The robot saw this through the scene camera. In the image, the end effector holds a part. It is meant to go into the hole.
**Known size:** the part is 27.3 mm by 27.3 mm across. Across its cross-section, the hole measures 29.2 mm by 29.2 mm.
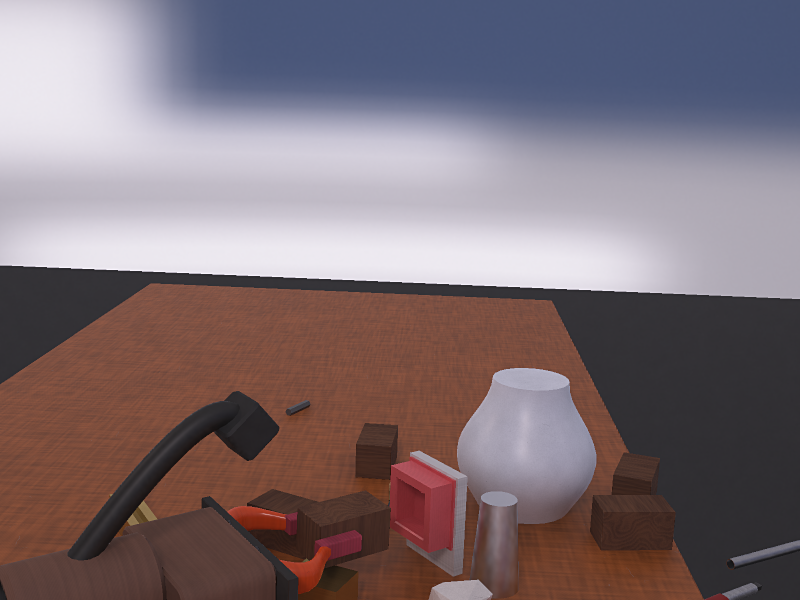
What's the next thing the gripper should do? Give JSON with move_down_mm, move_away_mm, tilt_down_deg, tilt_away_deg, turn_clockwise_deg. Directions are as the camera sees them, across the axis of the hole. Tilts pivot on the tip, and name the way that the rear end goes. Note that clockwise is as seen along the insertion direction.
{"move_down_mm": -1.3, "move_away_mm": -3.1, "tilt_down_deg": 0, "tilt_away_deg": 0, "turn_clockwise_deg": -2}
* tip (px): (377, 519)
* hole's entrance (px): (409, 508)
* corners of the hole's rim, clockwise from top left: (396, 478), (424, 494), (422, 539), (395, 521)
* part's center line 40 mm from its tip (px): (320, 534)
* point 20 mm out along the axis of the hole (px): (382, 515)
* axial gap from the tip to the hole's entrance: 22.6 mm
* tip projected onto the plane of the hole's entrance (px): (407, 511)
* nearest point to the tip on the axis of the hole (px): (379, 516)
